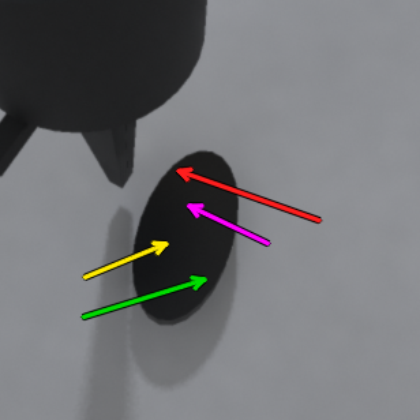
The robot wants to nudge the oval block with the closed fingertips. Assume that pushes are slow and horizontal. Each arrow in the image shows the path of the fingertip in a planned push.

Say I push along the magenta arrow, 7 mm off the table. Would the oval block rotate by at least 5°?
Yes.

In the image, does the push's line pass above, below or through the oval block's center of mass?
Above it

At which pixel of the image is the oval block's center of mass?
[186, 235]

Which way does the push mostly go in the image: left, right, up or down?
left
